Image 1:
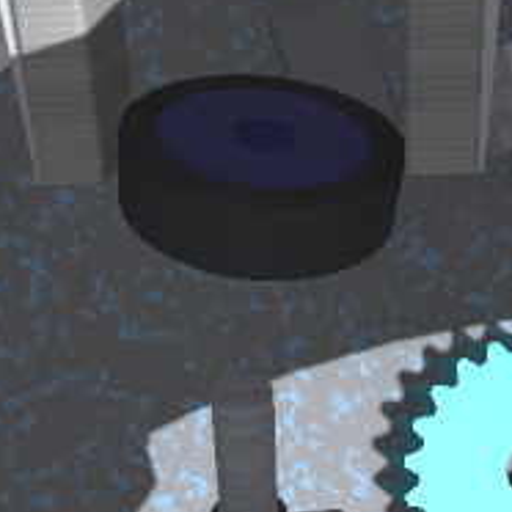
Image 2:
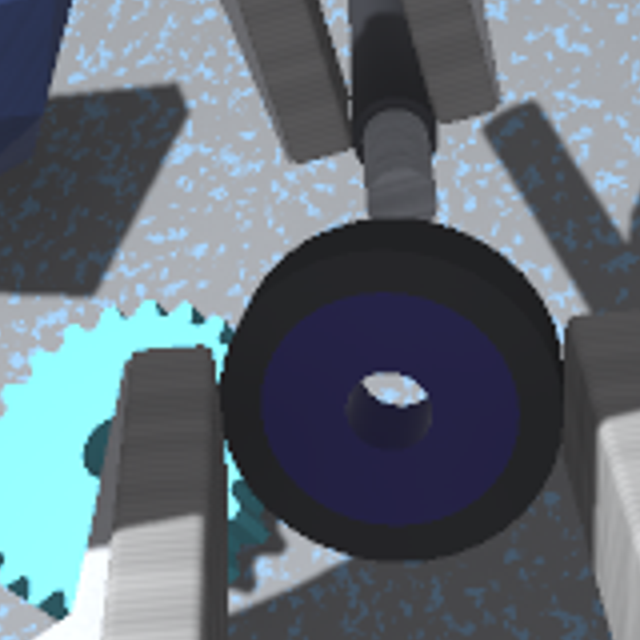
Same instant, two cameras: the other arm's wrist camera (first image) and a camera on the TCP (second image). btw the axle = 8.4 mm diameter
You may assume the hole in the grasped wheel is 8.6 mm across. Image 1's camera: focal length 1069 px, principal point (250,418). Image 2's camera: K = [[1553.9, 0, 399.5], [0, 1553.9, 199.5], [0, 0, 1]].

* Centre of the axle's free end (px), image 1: (242,392)
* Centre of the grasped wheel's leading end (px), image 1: (256,208)
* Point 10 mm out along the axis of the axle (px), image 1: (238,326)
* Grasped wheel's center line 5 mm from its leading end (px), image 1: (260,172)
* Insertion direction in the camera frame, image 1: [0.04, 0.80, 0.59]
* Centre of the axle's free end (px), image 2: (401,203)
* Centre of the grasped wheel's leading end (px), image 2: (399,368)
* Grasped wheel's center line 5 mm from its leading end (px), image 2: (394,389)
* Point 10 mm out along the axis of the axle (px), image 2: (405,238)
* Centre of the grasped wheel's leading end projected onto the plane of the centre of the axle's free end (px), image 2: (392,279)
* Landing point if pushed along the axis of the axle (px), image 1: (262,352)
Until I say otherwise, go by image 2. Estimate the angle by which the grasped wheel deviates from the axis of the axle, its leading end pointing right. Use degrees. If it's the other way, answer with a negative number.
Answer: +8
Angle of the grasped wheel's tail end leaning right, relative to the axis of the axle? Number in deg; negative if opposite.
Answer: -8
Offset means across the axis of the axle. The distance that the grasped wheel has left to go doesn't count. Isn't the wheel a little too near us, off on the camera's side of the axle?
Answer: No
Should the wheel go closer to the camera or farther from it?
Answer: Closer
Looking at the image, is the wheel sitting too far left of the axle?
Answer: Yes
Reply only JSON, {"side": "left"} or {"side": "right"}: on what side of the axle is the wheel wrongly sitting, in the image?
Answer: {"side": "left"}
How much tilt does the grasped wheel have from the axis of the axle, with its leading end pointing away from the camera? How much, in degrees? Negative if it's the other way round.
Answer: +4
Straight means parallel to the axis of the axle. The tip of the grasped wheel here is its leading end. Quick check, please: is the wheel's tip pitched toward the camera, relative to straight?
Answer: No
